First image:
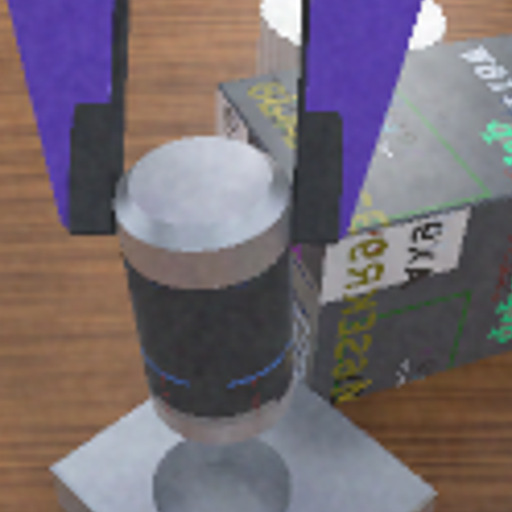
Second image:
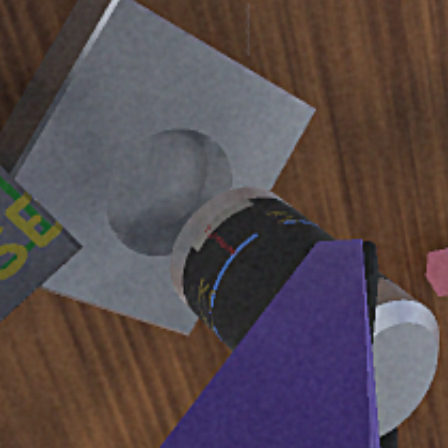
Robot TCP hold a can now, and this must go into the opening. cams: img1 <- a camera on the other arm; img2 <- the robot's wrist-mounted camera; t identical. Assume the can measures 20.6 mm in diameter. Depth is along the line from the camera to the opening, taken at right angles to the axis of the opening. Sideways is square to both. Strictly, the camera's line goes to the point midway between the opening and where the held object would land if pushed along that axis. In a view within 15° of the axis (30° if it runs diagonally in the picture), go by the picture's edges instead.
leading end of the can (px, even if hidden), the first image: [222, 394]
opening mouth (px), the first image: [222, 486]
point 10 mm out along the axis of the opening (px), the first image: [222, 449]
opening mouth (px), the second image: [171, 193]
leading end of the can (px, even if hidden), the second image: [227, 244]
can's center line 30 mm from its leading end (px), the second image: [341, 343]
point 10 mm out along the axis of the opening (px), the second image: [199, 214]
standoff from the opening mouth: 21.6 mm
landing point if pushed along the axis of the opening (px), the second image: [165, 196]
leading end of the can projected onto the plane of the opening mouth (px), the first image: [222, 479]
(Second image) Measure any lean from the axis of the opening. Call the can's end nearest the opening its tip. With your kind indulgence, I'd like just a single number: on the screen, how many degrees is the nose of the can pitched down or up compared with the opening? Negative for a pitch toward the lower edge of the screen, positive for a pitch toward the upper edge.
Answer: +2°
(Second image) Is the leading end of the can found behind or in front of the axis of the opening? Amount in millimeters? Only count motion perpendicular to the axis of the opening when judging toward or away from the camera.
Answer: in front, 0.6 mm
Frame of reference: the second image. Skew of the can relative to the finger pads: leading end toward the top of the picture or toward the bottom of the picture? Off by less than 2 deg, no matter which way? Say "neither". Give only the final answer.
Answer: up
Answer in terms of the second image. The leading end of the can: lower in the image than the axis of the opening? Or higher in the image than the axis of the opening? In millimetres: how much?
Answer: lower, 1.1 mm
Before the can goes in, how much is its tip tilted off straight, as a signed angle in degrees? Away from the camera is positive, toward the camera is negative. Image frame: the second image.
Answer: -4°
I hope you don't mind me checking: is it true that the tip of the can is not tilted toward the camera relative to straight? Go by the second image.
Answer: No
